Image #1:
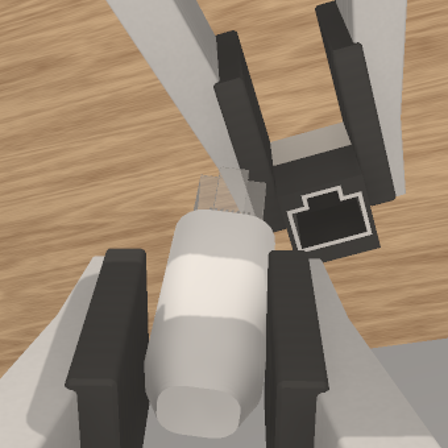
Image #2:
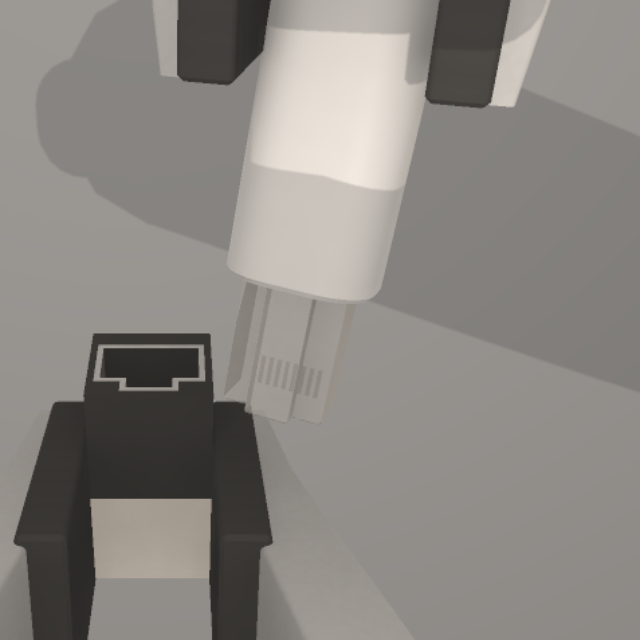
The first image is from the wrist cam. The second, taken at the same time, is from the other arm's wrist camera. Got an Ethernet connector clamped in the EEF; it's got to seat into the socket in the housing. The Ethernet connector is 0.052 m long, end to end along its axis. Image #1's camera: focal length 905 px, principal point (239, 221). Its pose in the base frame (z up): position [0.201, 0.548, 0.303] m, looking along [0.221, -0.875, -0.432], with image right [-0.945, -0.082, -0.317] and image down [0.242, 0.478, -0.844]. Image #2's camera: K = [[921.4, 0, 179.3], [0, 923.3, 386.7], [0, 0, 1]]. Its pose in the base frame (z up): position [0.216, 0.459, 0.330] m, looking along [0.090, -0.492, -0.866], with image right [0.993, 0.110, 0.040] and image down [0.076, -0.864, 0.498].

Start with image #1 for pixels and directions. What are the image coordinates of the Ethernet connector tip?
(232, 193)
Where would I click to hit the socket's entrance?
(329, 222)
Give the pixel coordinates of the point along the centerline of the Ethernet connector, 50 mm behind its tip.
(199, 402)
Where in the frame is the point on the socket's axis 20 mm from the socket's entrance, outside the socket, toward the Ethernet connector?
(342, 273)
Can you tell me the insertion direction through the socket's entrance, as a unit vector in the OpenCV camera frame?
[-0.01, -0.41, 0.91]
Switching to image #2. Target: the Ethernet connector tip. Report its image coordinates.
(278, 402)
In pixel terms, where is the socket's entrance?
(150, 362)
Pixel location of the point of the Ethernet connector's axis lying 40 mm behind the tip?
(351, 40)
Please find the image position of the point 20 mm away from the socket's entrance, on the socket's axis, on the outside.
(147, 214)
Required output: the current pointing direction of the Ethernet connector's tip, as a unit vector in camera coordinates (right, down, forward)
[-0.14, 0.91, 0.38]
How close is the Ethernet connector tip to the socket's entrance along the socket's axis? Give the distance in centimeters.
0.12 cm
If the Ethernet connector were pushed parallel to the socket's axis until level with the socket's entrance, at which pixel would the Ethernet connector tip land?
(277, 411)
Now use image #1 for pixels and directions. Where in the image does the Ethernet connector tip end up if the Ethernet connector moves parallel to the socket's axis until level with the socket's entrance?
(232, 191)
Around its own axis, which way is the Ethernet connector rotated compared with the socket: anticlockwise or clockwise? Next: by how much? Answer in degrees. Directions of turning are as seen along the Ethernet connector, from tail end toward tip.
Clockwise, 22°
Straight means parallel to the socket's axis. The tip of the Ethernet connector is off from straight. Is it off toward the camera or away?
toward
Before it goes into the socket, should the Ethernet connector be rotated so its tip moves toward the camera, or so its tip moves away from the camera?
It should be rotated so its tip moves away from the camera.
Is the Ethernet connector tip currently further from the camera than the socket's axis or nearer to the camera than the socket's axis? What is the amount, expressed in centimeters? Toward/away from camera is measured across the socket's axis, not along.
Nearer, 0.88 cm
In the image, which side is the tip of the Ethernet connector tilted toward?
Right
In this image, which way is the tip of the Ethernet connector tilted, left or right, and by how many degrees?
Right, 7 degrees
